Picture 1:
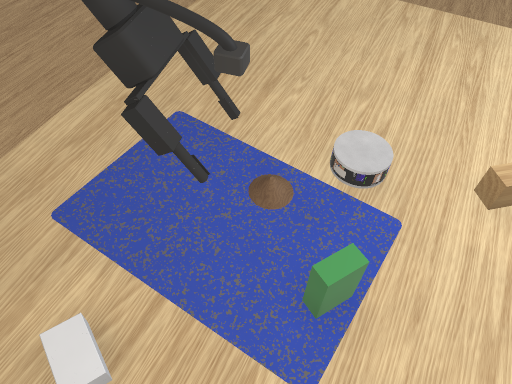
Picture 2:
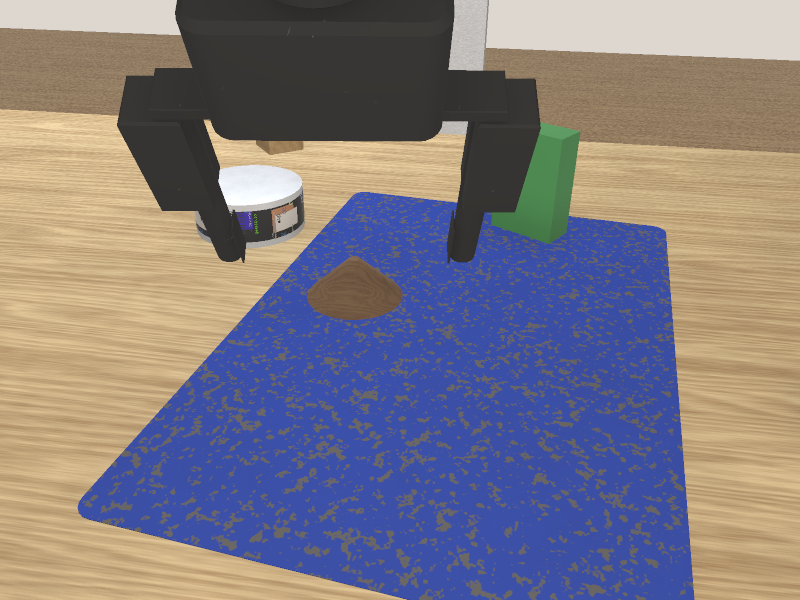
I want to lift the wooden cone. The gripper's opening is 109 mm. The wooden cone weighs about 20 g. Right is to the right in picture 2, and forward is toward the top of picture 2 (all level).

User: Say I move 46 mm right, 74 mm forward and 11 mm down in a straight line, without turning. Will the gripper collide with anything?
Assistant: No
